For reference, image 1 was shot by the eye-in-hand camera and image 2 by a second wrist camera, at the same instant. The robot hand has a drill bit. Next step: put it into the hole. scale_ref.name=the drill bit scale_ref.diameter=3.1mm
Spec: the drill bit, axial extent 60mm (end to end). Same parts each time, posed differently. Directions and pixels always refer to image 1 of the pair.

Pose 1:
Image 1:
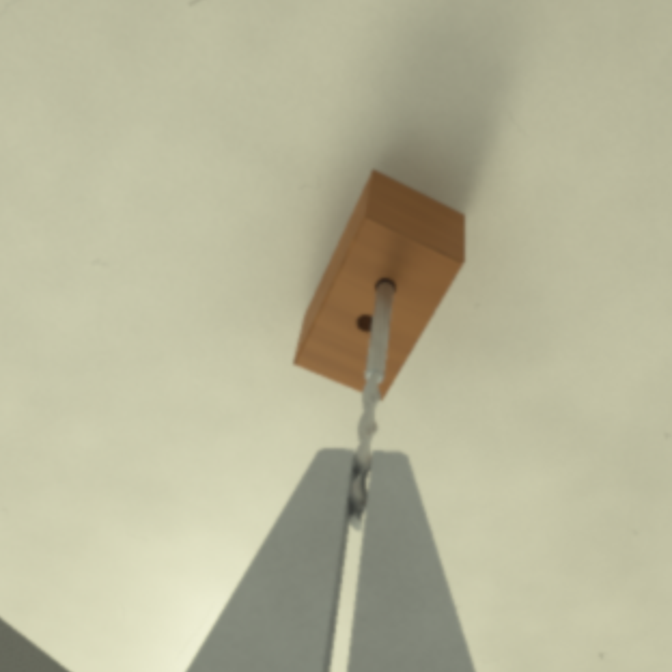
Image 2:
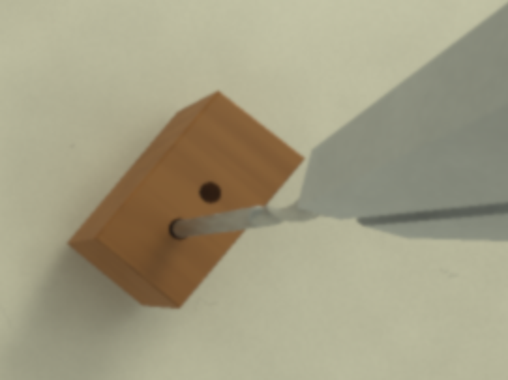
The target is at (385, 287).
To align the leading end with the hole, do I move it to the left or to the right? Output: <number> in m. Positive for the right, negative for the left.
0.0000
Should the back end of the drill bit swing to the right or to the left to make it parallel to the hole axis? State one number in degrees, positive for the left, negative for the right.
0
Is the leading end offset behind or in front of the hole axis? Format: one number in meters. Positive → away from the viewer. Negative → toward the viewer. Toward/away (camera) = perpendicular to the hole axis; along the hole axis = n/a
0.0000
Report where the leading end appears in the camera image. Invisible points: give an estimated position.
(385, 289)
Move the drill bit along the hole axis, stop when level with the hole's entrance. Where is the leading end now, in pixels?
(385, 287)

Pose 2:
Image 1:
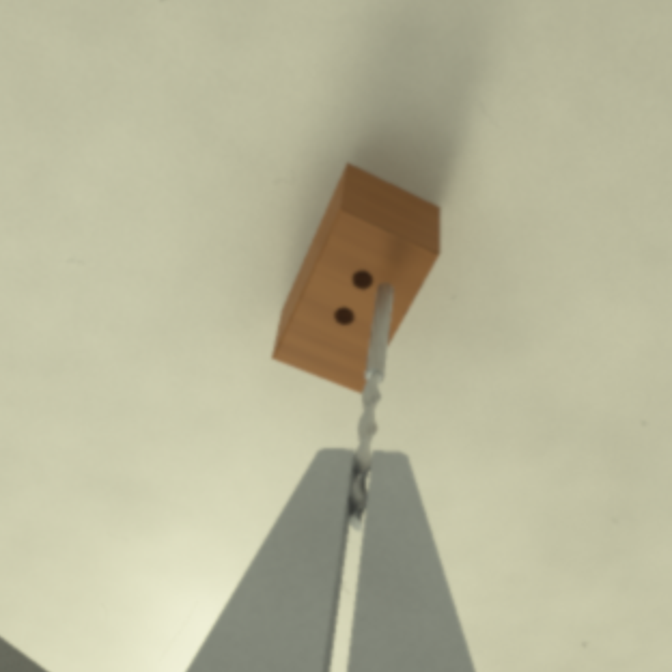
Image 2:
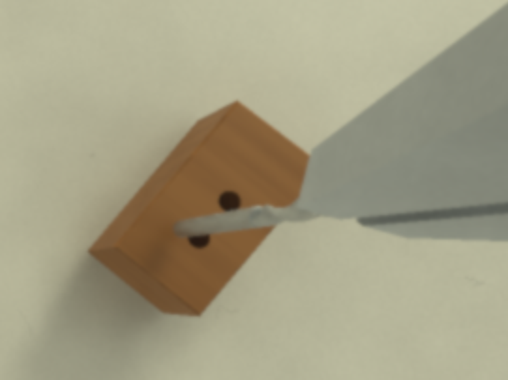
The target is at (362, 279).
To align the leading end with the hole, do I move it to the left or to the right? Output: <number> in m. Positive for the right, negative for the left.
-0.0043
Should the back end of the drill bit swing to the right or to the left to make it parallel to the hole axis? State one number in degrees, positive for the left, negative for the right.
-2
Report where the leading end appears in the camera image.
(385, 289)
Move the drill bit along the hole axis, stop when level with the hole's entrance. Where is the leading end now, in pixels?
(385, 281)

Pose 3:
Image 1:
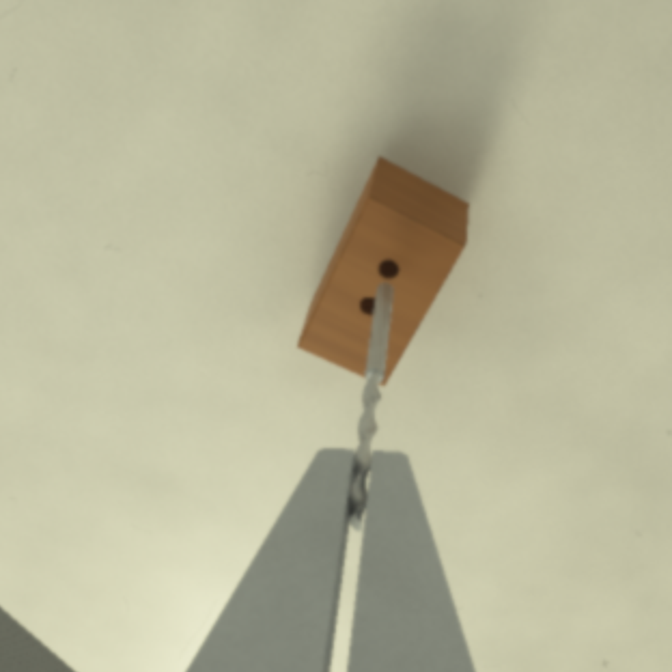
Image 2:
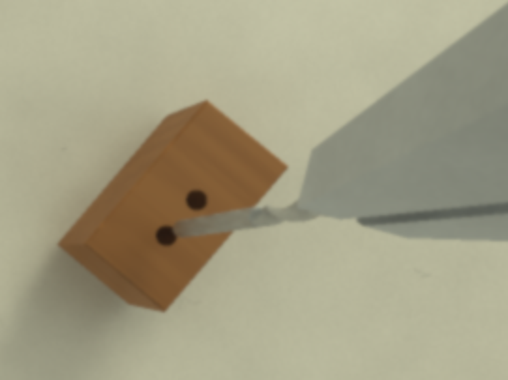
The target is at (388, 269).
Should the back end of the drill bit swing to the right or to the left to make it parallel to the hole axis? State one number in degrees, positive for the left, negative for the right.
2
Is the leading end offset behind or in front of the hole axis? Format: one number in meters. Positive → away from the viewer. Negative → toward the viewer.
0.0012
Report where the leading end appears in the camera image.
(385, 289)
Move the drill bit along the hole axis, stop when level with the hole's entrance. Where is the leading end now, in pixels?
(388, 275)

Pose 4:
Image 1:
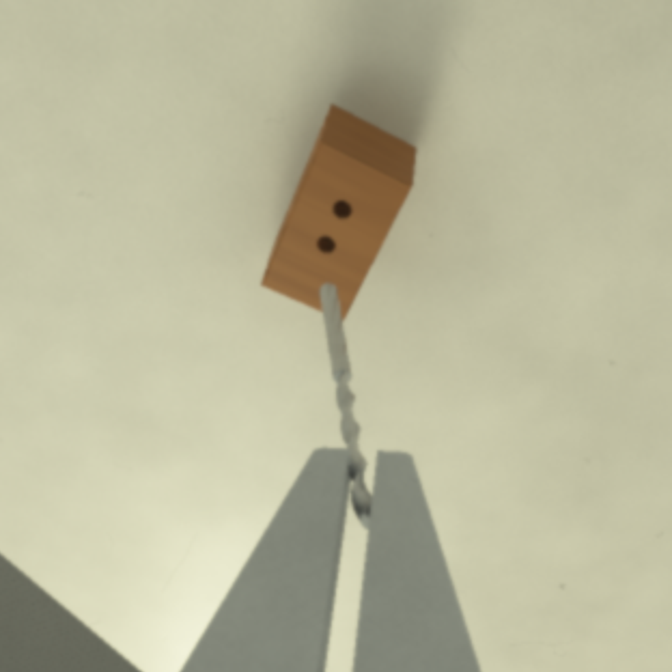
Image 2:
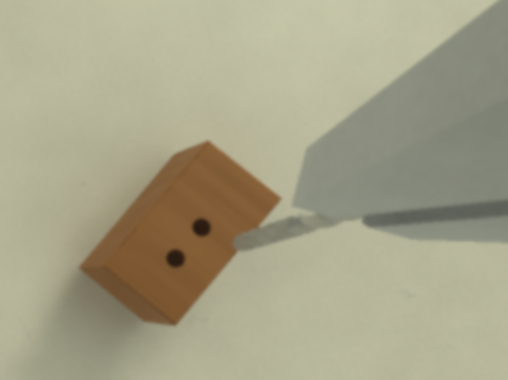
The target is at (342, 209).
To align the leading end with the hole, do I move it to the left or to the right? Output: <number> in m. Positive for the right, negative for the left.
-0.0006
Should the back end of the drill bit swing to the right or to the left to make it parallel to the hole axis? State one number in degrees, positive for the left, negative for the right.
11
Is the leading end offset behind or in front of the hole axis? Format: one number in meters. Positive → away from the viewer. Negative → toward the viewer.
0.0019
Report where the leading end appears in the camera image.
(328, 290)
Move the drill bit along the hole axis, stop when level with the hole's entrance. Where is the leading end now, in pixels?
(343, 219)

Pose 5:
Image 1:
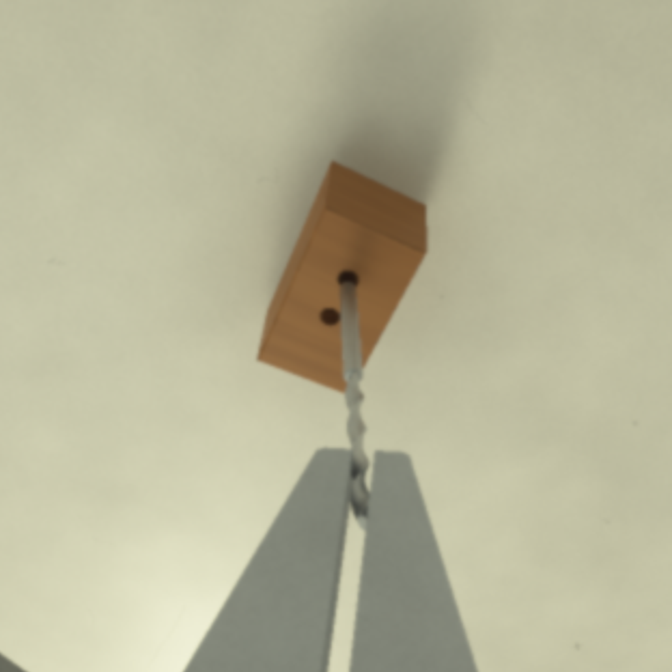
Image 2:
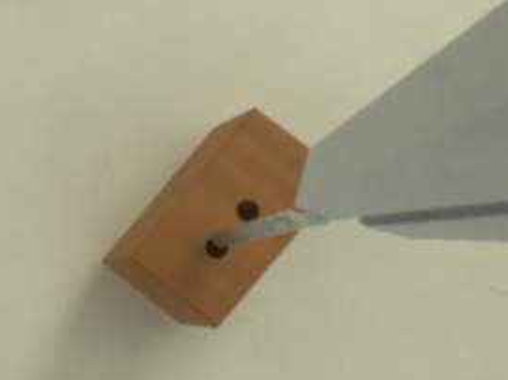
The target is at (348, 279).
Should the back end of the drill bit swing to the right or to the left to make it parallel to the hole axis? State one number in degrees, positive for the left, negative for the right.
5
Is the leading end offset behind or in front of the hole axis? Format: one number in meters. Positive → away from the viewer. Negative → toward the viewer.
0.0017
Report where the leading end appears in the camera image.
(347, 288)
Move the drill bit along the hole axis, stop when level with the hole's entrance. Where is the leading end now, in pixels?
(347, 288)
